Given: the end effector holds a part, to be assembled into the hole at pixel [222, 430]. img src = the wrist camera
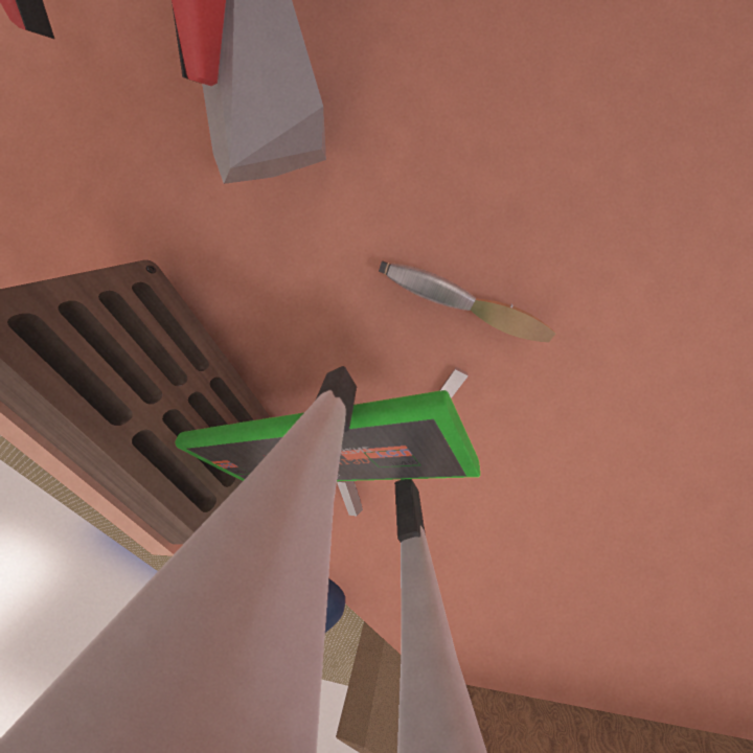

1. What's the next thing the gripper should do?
Tilt the part's tail end 3.4° up in the image, pivoting on its tip. Roll it 18.8° clockwise, as seen from its tail end. Shift the part 16.7 mm up in the image and 7.2 mm away from the camera. Then slide it straight in.

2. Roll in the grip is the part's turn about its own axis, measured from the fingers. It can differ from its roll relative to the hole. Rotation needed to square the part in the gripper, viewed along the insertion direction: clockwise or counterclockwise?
Clockwise

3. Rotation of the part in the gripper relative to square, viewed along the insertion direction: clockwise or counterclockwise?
Counterclockwise
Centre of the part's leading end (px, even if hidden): (219, 460)
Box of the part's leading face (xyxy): [176, 434, 254, 482]
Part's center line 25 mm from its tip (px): (250, 457)
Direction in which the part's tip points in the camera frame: [-0.89, 0.18, 0.42]

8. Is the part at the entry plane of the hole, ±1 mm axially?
No
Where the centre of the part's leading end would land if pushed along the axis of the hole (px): (215, 460)
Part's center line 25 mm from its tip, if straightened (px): (249, 455)
